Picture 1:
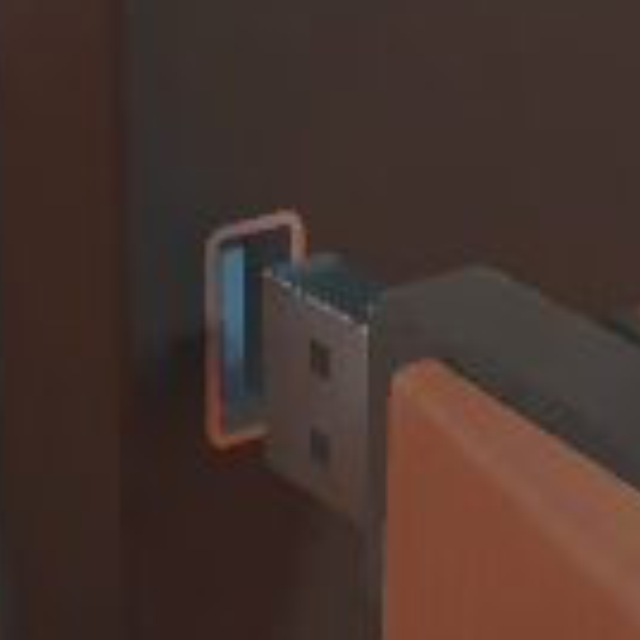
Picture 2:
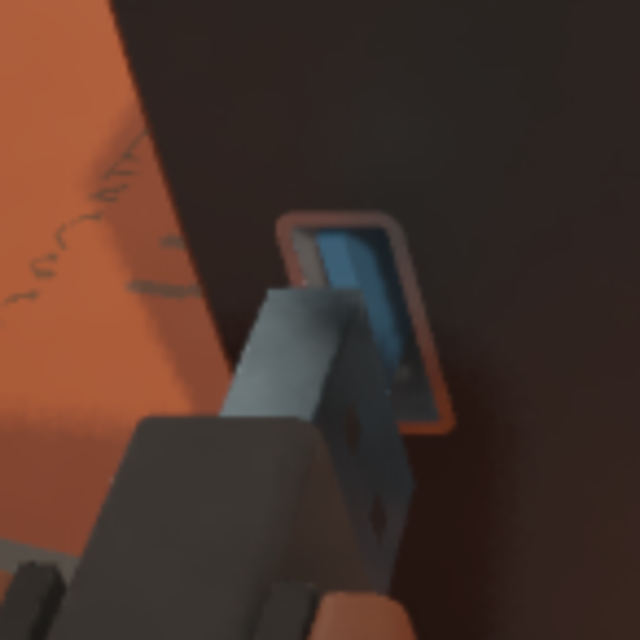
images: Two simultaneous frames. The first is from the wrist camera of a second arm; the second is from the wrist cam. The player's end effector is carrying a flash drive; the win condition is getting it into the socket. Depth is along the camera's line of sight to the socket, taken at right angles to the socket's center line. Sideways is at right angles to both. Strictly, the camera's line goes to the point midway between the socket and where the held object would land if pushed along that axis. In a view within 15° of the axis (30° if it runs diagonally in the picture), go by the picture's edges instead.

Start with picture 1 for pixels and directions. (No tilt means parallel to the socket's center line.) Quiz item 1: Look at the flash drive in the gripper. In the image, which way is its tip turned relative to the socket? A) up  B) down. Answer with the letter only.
B
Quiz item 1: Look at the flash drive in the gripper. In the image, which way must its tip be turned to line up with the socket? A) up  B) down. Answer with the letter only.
A
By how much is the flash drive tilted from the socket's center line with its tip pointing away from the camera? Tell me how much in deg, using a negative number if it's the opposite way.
-1
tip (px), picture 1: [294, 358]
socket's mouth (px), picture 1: [254, 329]
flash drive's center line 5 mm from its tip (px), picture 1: [346, 389]
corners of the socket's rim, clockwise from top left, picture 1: [216, 240], [290, 221], [290, 415], [218, 436]
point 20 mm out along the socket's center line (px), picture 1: [452, 473]
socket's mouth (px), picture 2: [367, 328]
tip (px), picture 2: [343, 388]
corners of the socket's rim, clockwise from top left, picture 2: [288, 225], [386, 224], [442, 423], [350, 422]
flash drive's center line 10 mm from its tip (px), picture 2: [294, 543]
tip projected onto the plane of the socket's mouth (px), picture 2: [366, 326]
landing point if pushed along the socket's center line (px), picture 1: [254, 328]
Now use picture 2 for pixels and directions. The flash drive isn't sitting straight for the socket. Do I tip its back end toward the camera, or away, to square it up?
Away
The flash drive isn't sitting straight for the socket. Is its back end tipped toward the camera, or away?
Toward
